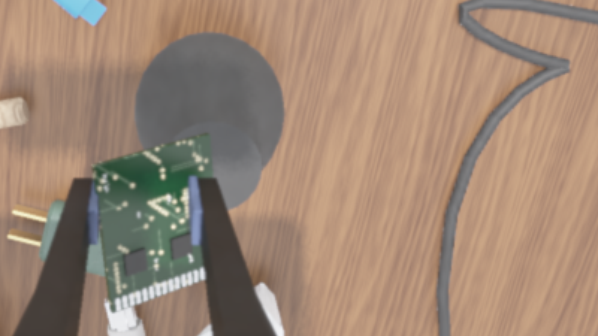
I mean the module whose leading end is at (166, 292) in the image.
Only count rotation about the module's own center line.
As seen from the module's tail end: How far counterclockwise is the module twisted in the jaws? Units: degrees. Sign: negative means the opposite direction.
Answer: 28
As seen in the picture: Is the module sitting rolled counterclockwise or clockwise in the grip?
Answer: Counterclockwise
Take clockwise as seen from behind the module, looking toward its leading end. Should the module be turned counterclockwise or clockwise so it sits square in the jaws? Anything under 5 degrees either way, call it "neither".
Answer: Clockwise
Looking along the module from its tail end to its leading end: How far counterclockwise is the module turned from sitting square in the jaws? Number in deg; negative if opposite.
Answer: 28
